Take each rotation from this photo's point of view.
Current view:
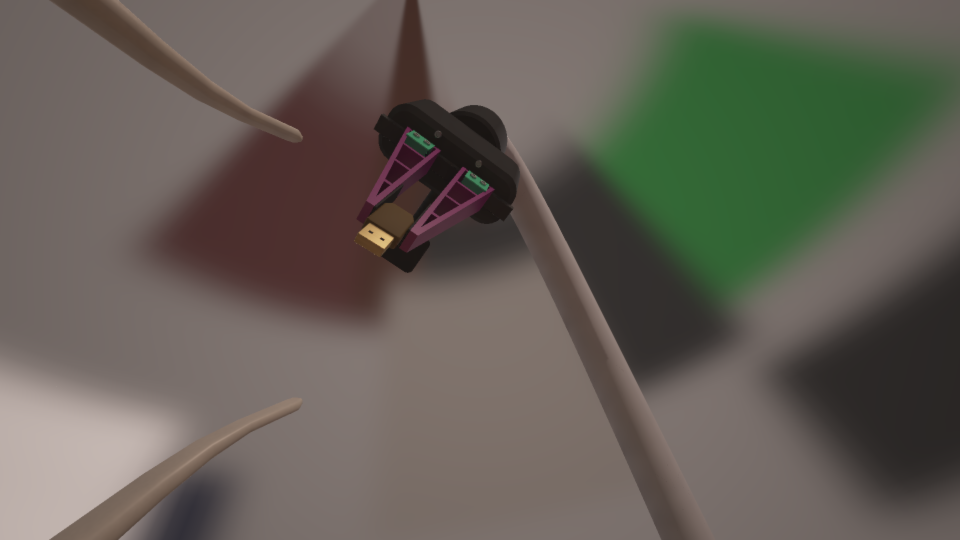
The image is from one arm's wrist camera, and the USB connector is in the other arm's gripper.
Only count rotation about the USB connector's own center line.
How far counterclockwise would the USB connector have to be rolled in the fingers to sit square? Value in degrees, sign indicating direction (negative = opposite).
-2
